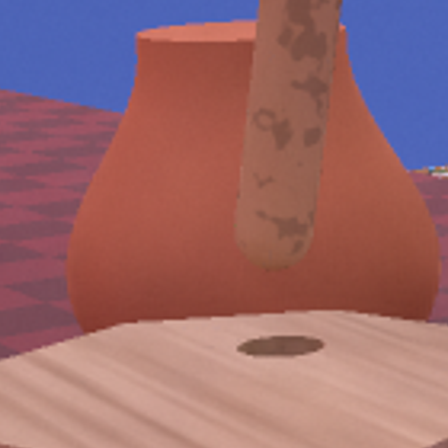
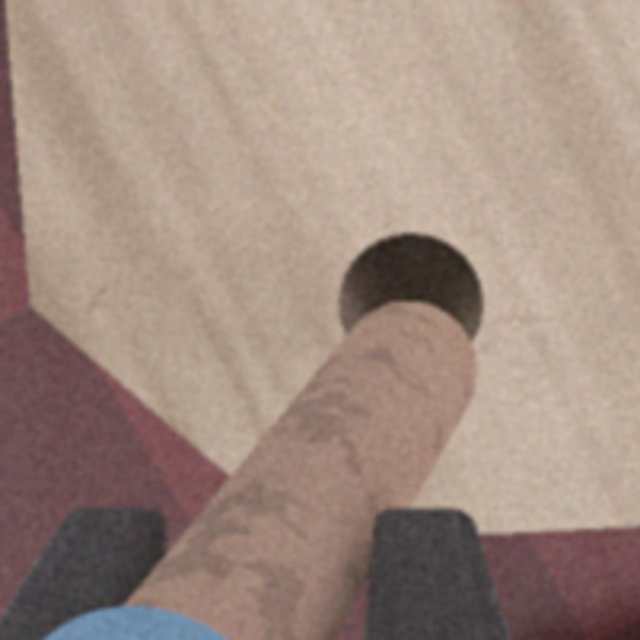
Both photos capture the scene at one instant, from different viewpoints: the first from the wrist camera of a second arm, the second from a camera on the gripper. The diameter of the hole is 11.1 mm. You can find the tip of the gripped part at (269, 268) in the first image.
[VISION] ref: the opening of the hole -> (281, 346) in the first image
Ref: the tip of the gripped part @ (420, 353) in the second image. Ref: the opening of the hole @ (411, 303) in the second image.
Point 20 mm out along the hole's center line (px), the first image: (272, 188)
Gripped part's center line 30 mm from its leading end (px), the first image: (297, 24)
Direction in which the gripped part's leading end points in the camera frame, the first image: [-0.14, 0.94, 0.32]
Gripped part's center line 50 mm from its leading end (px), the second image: (238, 615)
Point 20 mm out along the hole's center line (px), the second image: (403, 380)
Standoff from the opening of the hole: 10 mm
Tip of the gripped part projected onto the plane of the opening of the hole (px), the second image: (423, 317)
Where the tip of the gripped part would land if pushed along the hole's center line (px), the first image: (273, 344)
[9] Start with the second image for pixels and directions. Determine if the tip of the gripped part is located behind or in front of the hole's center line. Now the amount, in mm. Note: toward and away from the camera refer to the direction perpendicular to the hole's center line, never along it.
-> Behind, 1 mm
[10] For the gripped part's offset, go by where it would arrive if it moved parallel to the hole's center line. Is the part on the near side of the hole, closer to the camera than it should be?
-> No
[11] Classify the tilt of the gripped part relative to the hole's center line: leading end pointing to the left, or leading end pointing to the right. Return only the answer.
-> Right
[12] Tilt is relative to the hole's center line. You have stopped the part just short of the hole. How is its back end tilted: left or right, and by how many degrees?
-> Left, 10°
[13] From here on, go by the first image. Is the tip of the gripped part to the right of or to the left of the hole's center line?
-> Left
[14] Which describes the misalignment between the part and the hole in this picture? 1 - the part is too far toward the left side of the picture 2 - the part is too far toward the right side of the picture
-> 1
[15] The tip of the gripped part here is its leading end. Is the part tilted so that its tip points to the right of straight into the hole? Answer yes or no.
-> no
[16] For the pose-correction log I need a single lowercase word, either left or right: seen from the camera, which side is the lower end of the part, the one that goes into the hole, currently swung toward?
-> left
